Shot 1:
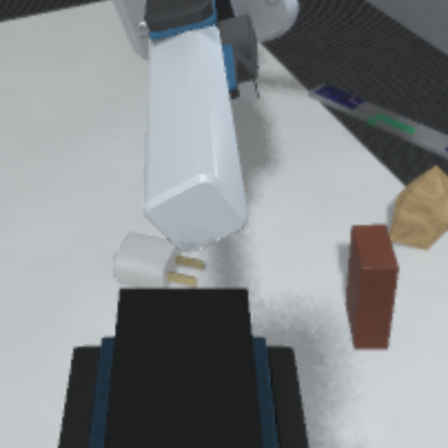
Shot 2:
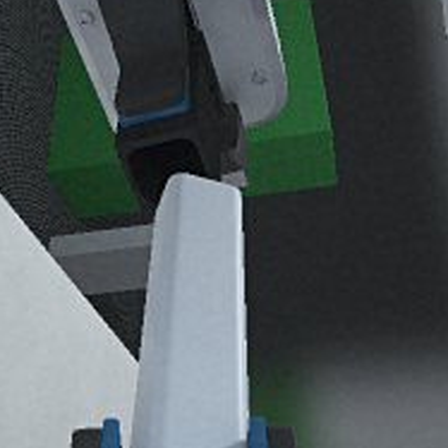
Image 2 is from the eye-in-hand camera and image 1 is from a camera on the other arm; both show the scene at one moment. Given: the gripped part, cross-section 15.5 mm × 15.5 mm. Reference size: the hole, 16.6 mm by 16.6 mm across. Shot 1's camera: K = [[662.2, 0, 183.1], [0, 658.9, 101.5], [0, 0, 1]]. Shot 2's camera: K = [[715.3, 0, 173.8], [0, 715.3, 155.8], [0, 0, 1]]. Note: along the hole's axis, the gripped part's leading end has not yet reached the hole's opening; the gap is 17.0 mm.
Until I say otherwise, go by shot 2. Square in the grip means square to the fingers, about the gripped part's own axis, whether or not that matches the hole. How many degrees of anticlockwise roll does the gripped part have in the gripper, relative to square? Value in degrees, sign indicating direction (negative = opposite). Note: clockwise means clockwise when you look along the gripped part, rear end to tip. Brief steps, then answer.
Across its tip, its midline runs from [166, 195] to [228, 211]
Square in the fingers, that would run from [165, 203] to [229, 204]
So it's rolled about 17° clockwise
So: -17
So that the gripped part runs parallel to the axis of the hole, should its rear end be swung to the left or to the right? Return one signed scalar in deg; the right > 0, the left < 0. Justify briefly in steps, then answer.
Tip at [197, 203]
50 mm back along its center line: [188, 419]
If it were straight, that would be at [195, 412]
The difference has a component of 6.5 px to the left
At about 6.59 px/mm, that's 6.5 / 6.59 = 1.0 mm
Its rear end leans asin(1.0 / 50) = 1° that way, so its tip points to the right
So: 1
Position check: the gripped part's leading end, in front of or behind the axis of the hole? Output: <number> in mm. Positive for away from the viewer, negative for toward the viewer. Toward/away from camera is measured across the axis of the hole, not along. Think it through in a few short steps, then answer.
Shot 2: tip at [197, 203], hole at [168, 172]
Shot 1: tip at [196, 218], hole at [183, 326]
Let g be the gap along the axis, d the offset away from shot 2's camera, and s the offset to the right in shot 2
s ≈ 6.6 mm
In shot 2 it looks 6.2 mm out along the axis: 0.6 g + 0.8 d - 0.03 s = 6.2
In shot 1 it looks 18.3 mm out along the axis: 0.81 g - 0.19 d + 0.56 s = 18.3
Solving: g = 16.9 mm, d = -4.7 mm
So: -4.7
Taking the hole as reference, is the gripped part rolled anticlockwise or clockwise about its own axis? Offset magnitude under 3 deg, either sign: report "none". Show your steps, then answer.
Across its tip, its midline runs from [166, 195] to [228, 211]
Matched to the hole, that would run from [167, 209] to [228, 197]
So it's rolled about 34° clockwise
So: clockwise
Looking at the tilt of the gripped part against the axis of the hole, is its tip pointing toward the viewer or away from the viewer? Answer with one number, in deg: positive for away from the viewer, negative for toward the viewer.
-2
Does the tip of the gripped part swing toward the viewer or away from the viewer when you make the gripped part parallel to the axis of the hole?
away
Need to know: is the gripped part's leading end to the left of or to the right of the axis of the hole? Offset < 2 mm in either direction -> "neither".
right
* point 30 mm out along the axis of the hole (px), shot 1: [183, 200]
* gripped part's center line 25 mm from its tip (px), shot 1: [191, 136]
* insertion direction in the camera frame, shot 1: [0.00, 0.57, -0.82]
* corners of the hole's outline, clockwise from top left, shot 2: [122, 151], [192, 134], [212, 191], [146, 206]
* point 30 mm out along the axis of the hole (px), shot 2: [162, 262]
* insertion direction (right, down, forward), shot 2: [0.03, -0.58, 0.82]
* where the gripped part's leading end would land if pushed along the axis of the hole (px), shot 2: [198, 156]
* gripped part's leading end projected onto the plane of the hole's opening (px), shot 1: [198, 295]
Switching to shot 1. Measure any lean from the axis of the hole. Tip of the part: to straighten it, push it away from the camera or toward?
Away
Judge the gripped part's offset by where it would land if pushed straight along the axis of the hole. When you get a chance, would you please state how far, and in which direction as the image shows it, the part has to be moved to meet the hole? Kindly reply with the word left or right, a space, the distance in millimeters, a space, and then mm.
left 2.4 mm
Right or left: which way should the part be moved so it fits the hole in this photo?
left
